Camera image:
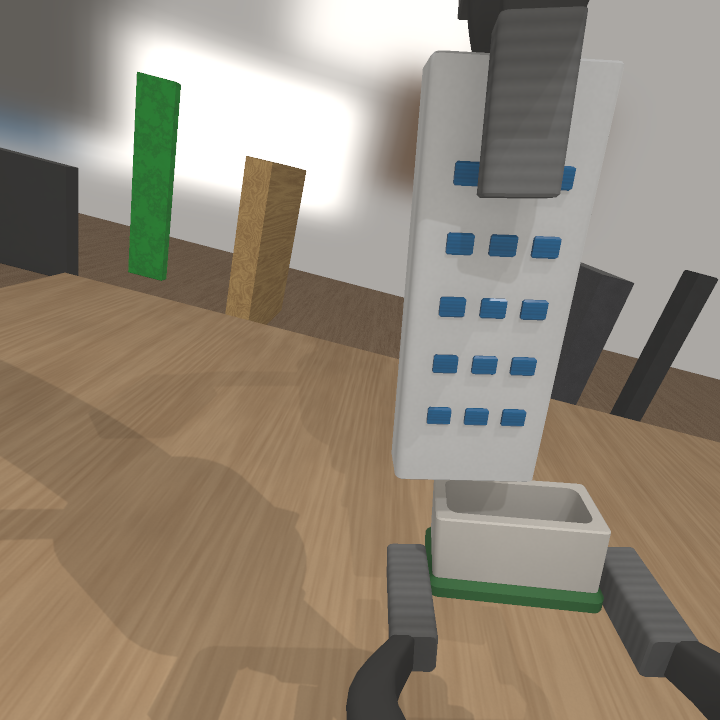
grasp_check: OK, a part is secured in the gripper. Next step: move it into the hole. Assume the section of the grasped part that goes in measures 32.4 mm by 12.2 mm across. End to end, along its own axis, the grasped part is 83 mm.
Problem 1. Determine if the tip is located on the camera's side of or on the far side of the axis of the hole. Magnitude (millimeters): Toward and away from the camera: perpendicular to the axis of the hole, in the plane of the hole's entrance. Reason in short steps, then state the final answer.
Tip at [459, 466], hole at [514, 499]
Gap along the axis ≈ 10.4 mm
Pushed straight in, it lands at [456, 501]
Its miss has a component of 13.0 px towards the camera
Scale that way ≈ 2.38 px/mm
Offset = 13.0 / 2.38 = 5.5 mm
Answer: camera's side, 5.5 mm

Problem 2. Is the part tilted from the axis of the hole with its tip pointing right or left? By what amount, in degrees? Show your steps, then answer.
Tip at [459, 466]
50 mm back along its center line: [490, 257]
If it were straight, that would be at [476, 255]
The difference has a component of 14.2 px right
At about 5.06 px/mm, that's 14.2 / 5.06 = 2.8 mm
Its back end leans asin(2.8 / 50) = 3° that way, so its tip points left
Answer: left, 3°

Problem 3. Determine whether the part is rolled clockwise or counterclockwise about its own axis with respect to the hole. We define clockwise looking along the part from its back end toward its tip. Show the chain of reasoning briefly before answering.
Across its tip, its midline runs from [394, 464] to [523, 467]
Matched to the hole, that would run from [394, 458] to [526, 473]
So it's rolled about 9° counterclockwise
Answer: counterclockwise

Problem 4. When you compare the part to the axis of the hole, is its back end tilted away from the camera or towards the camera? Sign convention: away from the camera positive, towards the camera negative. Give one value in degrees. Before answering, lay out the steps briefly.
If it were straight, the part would be seen about 58° from end-on
It's seen about 57° from end-on
Its back end leans 58 - 57 = 1° towards the camera, so its tip points away from the camera
Answer: -1

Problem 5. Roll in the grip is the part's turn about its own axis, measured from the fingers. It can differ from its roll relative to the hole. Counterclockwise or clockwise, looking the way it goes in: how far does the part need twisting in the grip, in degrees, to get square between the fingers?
clockwise, 9 degrees

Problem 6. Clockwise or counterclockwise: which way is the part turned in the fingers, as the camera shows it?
counterclockwise
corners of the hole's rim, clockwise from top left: [444, 479], [576, 488], [596, 524], [447, 512]
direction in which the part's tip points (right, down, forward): [-0.04, 0.93, 0.36]
